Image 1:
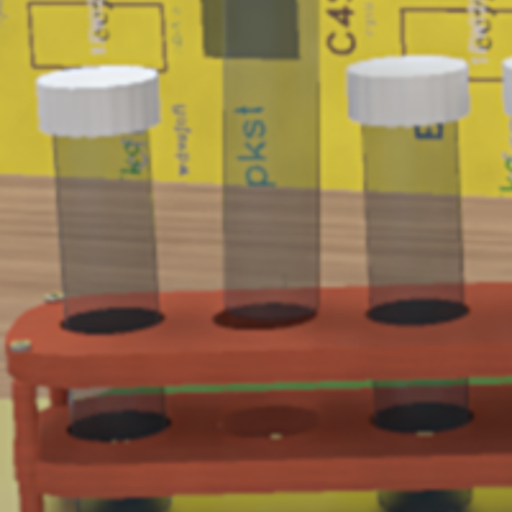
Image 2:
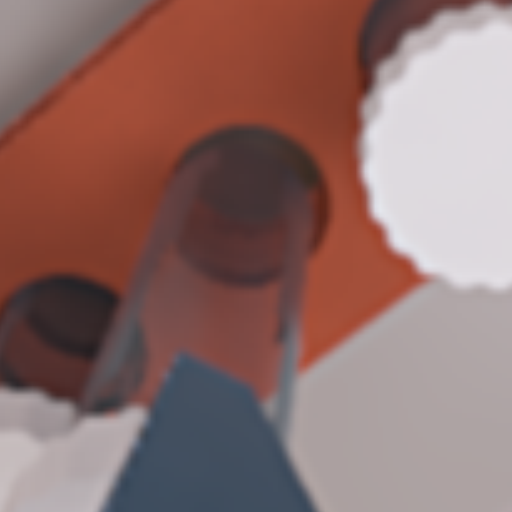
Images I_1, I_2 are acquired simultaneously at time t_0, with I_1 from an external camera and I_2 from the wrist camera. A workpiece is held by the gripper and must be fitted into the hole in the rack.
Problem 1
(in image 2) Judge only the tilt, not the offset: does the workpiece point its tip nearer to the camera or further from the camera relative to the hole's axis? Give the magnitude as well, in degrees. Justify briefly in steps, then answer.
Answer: If it were straight, the workpiece would be seen about 17° from end-on
It's seen about 19° from end-on
Its rear end leans 19 - 17 = 2° further from the camera, so its tip points nearer to the camera
=> 2° nearer
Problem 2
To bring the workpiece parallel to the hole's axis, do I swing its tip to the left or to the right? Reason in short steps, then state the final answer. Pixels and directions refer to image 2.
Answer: Tip at (237, 218)
30 mm back along its center line: (216, 304)
If it were straight, that would be at (228, 299)
The difference has a component of 12.3 px to the left
At about 9.06 px/mm, that's 12.3 / 9.06 = 1.4 mm
Its rear end leans asin(1.4 / 30) = 3° that way, so its tip points to the right
=> left
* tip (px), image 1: (271, 309)
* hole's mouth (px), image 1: (264, 316)
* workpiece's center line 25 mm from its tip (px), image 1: (271, 190)
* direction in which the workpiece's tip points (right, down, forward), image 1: [-0.01, 0.98, 0.18]
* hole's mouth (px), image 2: (247, 208)
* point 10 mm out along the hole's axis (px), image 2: (245, 231)
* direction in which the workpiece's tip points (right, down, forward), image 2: [0.05, -0.50, 0.86]
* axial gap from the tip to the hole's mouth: 1.5 mm
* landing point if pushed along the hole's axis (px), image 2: (237, 215)
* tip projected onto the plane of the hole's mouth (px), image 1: (272, 316)
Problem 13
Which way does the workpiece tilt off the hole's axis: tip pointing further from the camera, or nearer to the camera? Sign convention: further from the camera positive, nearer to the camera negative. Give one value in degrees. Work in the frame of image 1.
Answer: 1
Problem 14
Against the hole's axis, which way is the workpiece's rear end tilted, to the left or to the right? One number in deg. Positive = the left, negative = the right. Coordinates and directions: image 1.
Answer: -3
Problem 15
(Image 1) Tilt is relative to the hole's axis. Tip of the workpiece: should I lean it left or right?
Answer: Right.
